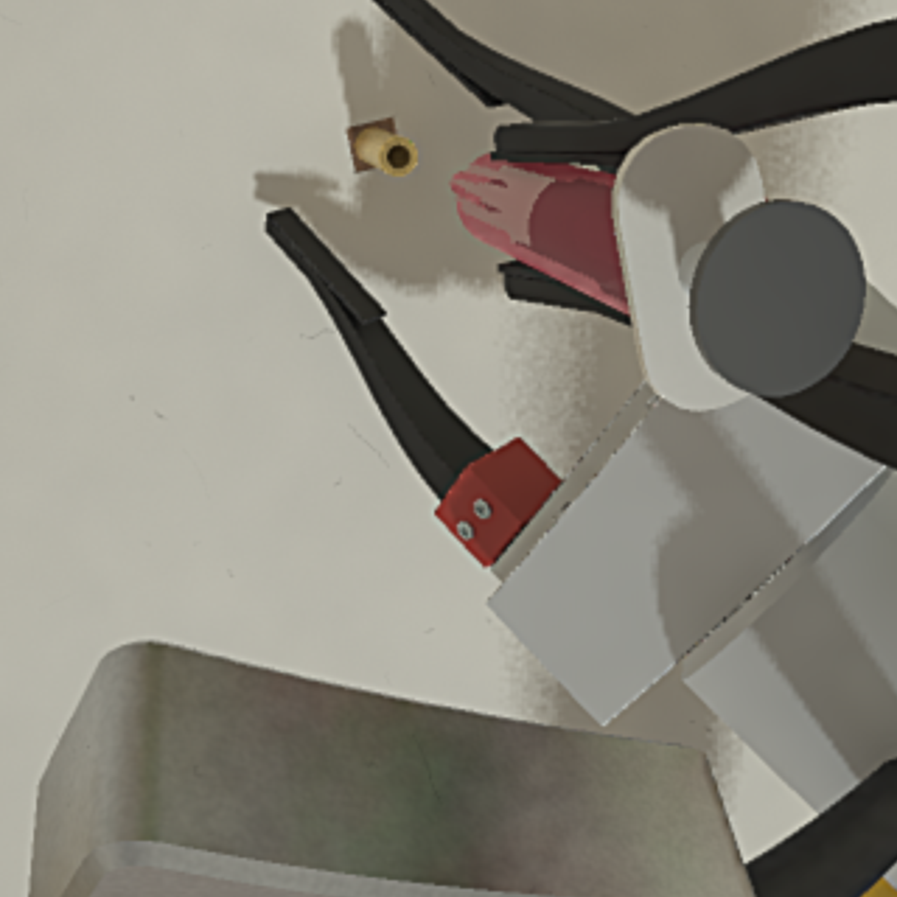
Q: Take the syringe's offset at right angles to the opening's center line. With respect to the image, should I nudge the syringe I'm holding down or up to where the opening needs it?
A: down

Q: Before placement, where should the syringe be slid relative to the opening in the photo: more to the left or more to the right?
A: It should be slid more to the right.
